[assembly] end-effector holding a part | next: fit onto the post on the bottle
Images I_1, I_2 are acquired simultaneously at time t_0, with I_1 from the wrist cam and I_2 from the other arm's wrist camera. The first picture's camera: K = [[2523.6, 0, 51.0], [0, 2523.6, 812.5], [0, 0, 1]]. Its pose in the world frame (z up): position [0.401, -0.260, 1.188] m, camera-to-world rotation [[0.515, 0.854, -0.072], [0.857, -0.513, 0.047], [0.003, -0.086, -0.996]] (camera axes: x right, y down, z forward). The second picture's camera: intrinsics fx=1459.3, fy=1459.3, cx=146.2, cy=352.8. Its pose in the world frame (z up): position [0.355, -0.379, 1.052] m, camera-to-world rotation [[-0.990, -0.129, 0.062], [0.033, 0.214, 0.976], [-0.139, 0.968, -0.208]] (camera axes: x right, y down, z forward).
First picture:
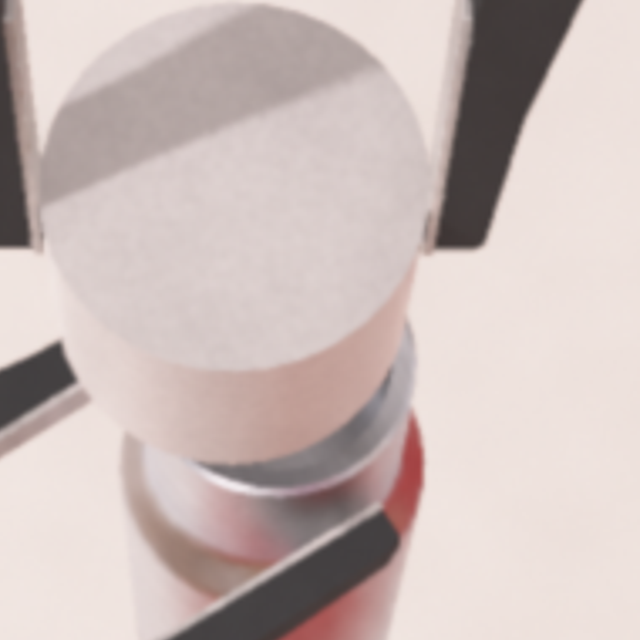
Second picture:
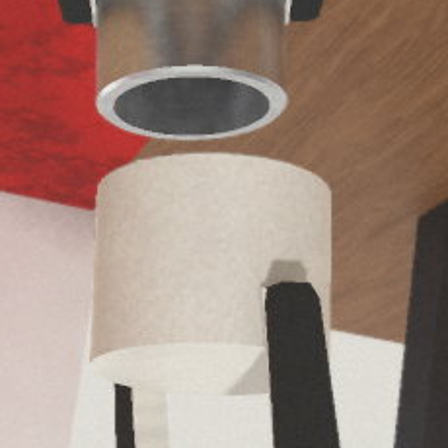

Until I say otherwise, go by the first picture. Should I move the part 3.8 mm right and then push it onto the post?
Not yet. Tilt the part's rear end 2° away from the camera, pivoting on its leading end. Then make that move, and slide it straight on.
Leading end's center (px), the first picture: (231, 297)
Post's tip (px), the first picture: (277, 361)
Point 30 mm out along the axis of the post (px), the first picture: (286, 197)
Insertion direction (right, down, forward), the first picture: [0.07, 0.21, 0.98]
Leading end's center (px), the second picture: (213, 193)
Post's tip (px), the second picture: (191, 107)
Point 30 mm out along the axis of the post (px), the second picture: (193, 354)
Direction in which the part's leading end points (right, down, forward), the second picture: [0.03, -0.97, 0.23]
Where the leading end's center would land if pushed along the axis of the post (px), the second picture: (212, 98)
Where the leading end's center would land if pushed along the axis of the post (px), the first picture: (230, 355)
